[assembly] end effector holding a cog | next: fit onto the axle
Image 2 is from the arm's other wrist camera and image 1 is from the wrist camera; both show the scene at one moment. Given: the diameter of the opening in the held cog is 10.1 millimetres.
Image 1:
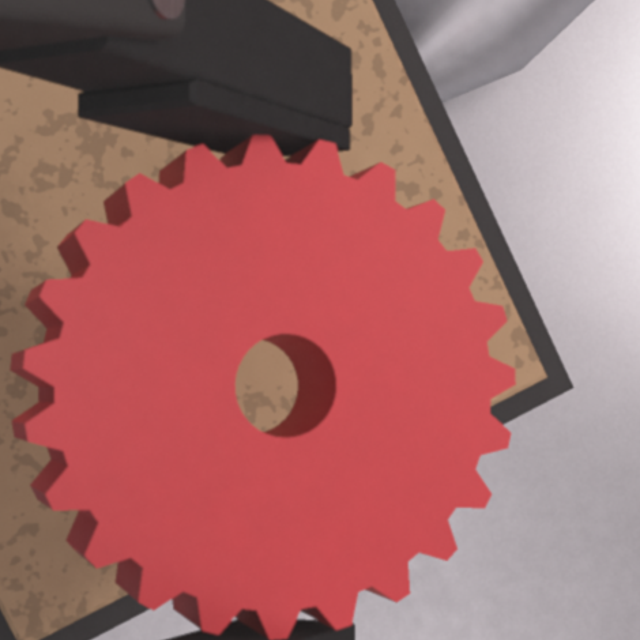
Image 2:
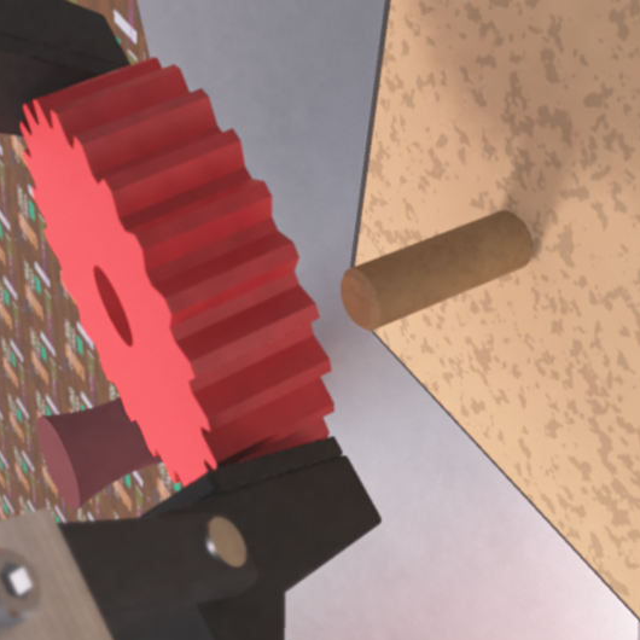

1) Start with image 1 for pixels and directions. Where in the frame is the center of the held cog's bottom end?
[251, 386]
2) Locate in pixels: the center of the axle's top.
[213, 282]
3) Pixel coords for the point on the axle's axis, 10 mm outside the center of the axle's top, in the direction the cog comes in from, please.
[221, 277]
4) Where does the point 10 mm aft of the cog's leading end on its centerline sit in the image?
[275, 385]
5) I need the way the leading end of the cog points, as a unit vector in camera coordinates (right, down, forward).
[-0.40, 0.03, 0.92]
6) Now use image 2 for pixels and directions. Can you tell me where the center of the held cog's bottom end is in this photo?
[224, 257]
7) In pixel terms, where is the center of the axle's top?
[355, 301]
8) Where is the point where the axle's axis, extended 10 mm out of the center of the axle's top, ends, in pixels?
[282, 330]
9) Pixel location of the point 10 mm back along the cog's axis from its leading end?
[145, 291]
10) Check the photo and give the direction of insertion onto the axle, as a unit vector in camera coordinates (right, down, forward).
[0.82, -0.30, 0.49]
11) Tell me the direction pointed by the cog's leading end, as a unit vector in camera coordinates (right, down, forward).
[0.84, -0.38, 0.38]
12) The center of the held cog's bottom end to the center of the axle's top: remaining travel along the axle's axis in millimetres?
10.9 mm
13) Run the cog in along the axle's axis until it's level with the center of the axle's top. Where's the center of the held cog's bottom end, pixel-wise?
[302, 229]
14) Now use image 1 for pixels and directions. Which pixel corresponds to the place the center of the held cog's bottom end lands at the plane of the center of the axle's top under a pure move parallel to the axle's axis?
[240, 383]
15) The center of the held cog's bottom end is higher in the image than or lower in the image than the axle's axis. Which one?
lower
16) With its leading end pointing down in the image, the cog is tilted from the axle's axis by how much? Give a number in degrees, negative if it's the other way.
2
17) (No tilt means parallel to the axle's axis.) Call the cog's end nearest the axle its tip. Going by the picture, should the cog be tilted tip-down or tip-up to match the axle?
tip-up
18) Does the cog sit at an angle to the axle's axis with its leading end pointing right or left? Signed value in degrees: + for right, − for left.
-8
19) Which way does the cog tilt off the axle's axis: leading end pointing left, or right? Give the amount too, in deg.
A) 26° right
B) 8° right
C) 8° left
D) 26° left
C
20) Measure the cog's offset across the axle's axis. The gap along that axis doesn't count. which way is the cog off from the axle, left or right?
right
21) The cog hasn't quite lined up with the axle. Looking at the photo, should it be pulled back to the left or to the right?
It should be pulled back to the left.
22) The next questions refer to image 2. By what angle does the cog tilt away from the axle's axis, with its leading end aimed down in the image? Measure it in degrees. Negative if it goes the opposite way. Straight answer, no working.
-4
